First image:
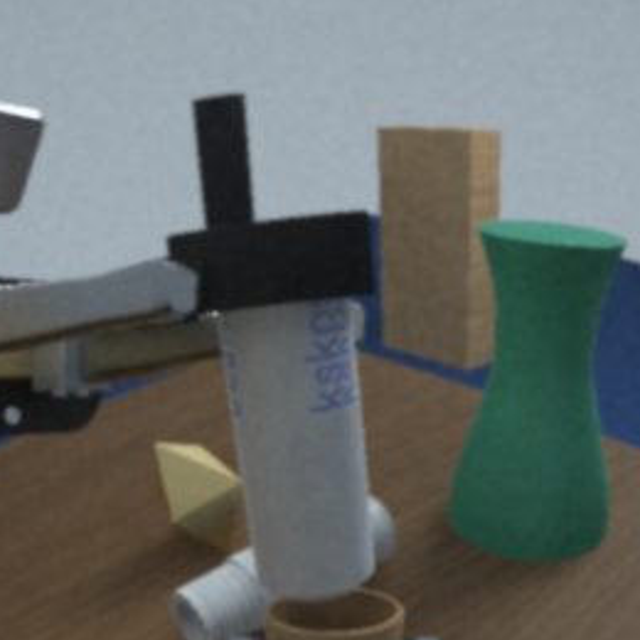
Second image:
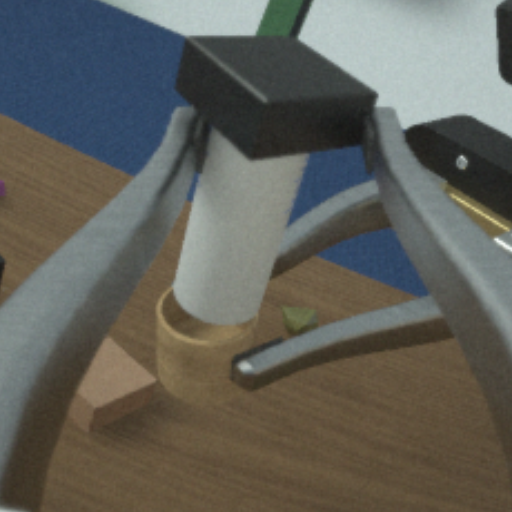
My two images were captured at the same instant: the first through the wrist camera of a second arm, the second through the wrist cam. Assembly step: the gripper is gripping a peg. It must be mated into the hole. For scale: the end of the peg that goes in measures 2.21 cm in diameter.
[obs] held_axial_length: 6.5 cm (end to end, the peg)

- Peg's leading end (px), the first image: (316, 580)
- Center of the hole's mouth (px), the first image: (334, 608)
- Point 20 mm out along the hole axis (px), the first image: (333, 505)
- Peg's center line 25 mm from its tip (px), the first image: (301, 452)
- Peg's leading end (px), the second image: (215, 300)
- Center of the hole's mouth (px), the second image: (207, 309)
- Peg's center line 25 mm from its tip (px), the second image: (237, 221)
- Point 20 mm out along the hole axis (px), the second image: (211, 248)
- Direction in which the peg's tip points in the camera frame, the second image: [-0.26, 0.88, 0.40]
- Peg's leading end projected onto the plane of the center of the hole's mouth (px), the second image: (214, 316)
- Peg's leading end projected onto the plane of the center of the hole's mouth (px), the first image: (317, 608)

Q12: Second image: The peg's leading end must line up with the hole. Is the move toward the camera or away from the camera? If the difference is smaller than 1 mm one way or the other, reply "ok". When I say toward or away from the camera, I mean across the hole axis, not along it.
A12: Away

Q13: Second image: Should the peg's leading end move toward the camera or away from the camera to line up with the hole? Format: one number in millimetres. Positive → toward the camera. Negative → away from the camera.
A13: -3

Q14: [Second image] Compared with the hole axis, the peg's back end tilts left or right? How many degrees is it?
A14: Right, 9°

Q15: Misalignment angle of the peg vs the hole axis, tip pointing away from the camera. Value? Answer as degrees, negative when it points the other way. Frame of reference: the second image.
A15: 1

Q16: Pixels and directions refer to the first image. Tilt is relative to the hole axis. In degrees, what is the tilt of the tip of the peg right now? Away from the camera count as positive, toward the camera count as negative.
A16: +7°

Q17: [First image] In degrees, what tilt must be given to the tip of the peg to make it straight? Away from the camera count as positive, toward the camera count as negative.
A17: -7°
